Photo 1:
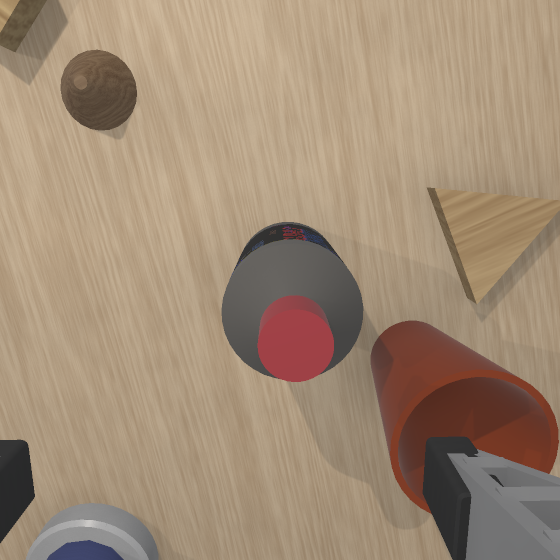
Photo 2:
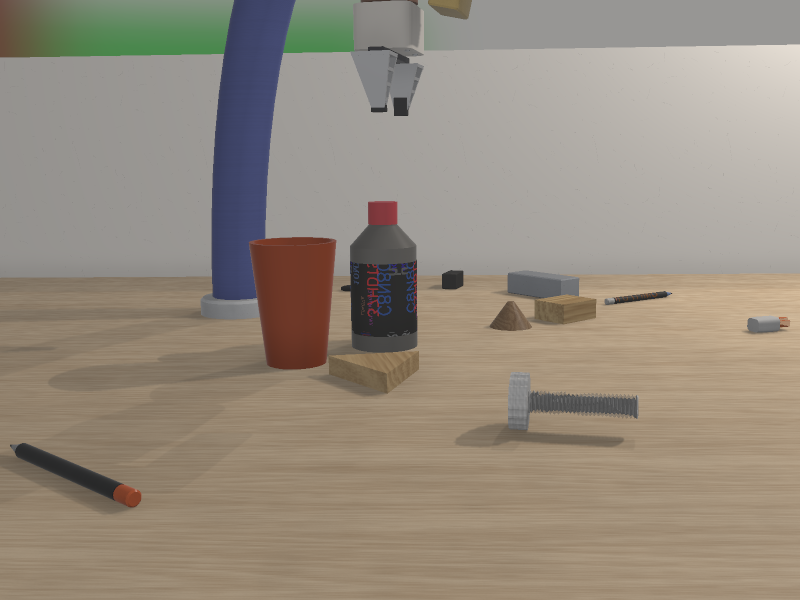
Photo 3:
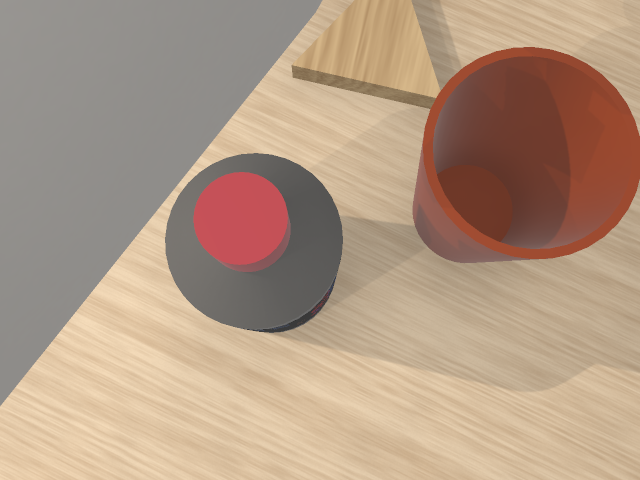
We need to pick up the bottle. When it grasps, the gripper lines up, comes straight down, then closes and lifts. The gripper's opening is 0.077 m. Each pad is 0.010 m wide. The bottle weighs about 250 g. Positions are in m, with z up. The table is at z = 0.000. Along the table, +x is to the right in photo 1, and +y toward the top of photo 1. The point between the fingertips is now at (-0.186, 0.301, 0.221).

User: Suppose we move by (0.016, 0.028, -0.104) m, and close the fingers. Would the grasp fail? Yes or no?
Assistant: Yes
